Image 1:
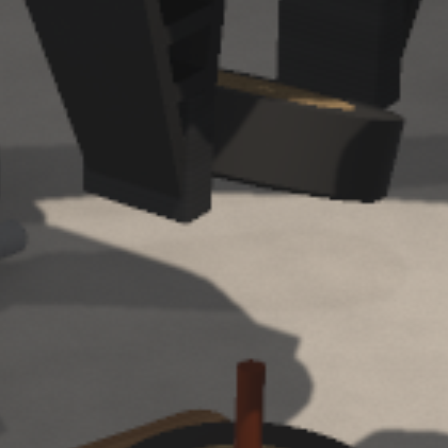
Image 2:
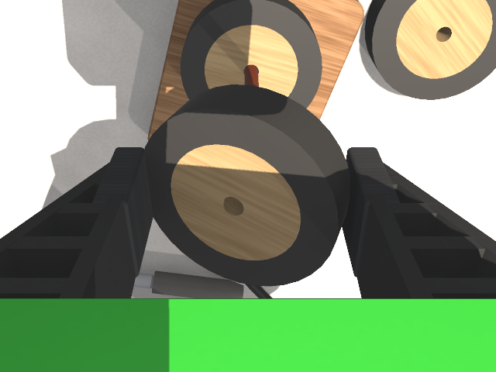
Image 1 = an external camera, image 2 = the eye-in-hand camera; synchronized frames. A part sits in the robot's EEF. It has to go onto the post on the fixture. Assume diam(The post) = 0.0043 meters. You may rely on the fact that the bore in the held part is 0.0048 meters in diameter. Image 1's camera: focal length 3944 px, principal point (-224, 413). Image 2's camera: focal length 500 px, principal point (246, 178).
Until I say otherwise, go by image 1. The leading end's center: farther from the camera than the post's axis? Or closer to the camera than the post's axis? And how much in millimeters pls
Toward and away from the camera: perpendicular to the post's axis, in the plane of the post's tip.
farther, 2 mm

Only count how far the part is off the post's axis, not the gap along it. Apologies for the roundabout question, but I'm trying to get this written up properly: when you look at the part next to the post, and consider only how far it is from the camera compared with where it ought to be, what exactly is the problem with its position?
It's too far from the camera

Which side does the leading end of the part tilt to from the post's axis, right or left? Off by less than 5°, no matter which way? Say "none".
left

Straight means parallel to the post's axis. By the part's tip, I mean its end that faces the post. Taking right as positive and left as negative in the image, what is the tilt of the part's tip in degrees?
-10.8°

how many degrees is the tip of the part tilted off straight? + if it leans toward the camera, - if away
+19.2°

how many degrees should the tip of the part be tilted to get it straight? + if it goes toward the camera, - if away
-19.2°
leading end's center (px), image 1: (238, 168)
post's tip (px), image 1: (251, 366)
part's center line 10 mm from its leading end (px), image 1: (253, 103)
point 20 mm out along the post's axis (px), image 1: (256, 248)
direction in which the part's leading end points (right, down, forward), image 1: [-0.20, 0.96, 0.18]
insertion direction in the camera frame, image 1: [0.02, 0.88, 0.47]
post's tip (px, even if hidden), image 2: (251, 100)
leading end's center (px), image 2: (254, 174)
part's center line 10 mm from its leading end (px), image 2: (237, 199)
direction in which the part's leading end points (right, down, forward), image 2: [0.37, -0.53, 0.76]
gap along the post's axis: 33 mm
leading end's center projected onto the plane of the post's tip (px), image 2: (253, 112)
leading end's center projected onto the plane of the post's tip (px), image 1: (231, 360)

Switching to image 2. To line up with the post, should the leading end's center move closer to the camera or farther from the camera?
closer

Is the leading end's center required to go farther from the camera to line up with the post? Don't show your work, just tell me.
no

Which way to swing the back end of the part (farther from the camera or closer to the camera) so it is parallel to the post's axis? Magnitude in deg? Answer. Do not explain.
closer, 0.7°
